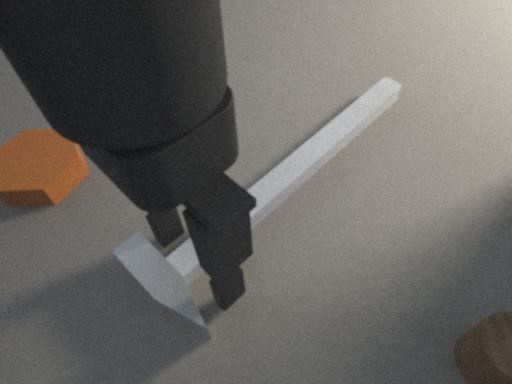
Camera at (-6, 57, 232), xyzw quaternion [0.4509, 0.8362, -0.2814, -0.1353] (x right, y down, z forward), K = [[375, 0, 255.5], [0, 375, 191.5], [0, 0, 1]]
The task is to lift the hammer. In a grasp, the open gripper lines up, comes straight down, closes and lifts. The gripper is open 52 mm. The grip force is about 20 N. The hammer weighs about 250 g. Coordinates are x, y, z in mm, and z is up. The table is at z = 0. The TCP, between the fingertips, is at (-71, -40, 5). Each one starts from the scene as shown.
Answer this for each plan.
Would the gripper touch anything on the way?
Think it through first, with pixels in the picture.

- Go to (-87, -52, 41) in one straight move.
Path of the gripper's tip: (199, 264) to (191, 210)
Height above the table: 5 mm to 41 mm
Nothing is in the way.
Answer: No.

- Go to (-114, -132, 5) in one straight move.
Path of the gripper's tip: (199, 264) to (143, 165)
Height above the table: 5 mm to 5 mm
After 24 mm, a finger hits the hammer at (197, 263).
Answer: Yes.
